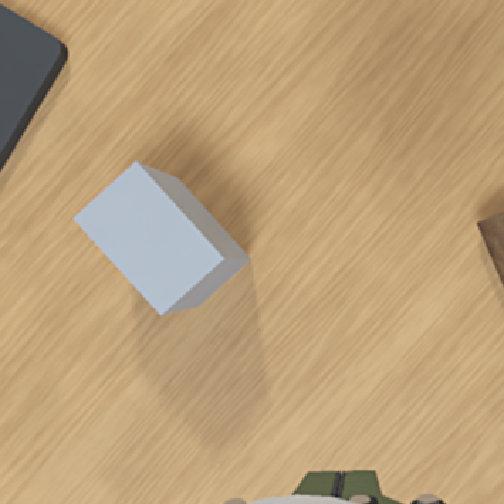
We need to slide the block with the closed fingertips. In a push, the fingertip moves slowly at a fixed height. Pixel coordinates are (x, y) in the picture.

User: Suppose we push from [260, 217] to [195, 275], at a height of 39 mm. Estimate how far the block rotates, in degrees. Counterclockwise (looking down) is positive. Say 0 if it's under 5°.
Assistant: -36
